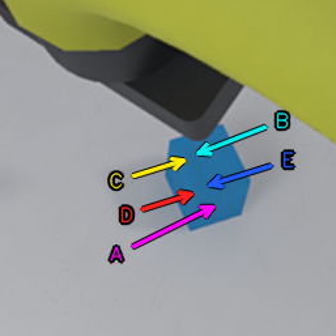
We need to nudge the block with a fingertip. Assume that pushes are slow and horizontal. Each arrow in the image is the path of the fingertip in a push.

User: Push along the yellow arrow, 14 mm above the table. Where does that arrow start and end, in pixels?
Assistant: From (133, 176) to (183, 160)

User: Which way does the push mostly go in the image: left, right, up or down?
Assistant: right

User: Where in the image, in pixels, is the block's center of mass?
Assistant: (206, 178)

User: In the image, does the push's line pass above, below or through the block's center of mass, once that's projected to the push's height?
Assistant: Above it

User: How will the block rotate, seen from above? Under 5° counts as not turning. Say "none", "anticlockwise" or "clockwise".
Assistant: clockwise
